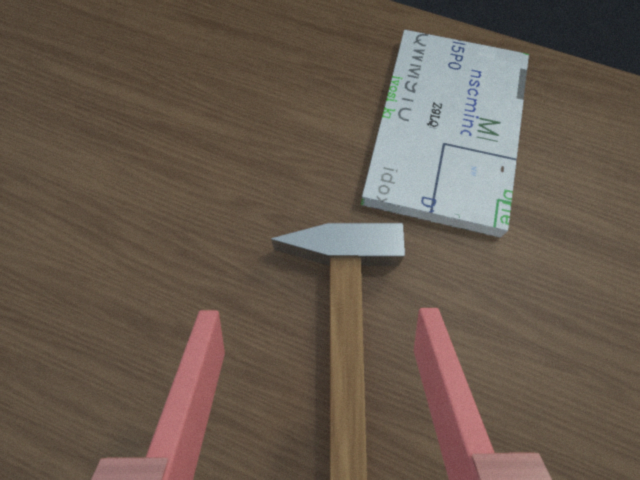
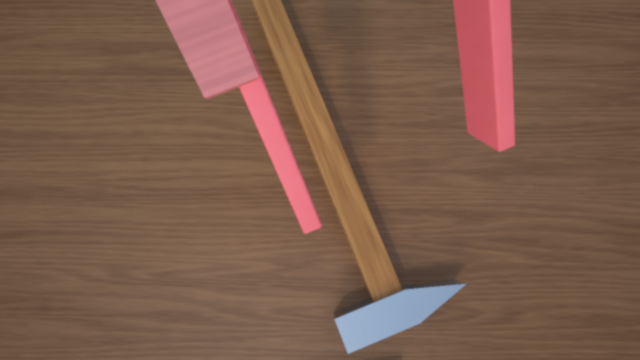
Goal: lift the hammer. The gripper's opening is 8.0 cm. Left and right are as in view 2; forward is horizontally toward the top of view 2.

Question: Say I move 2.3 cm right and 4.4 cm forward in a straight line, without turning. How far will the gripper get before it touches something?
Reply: All the way
